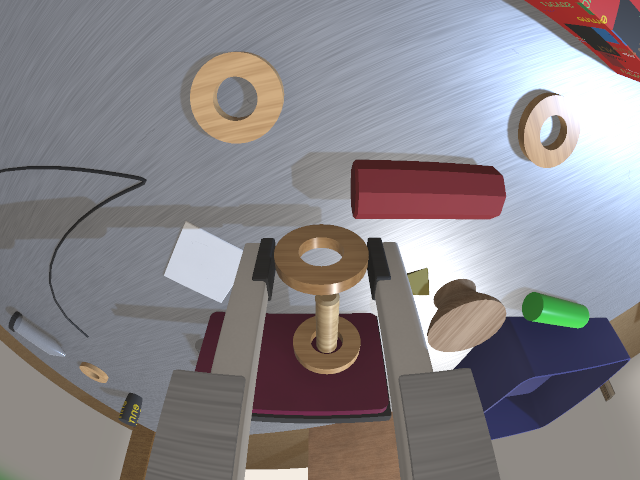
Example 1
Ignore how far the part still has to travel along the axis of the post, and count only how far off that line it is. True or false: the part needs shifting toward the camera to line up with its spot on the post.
False
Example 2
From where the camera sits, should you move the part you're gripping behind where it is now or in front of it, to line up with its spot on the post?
Behind
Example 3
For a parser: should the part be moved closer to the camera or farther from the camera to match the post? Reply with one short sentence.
It should be moved farther from the camera.
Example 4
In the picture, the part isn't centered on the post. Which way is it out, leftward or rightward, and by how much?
Leftward, 3 mm
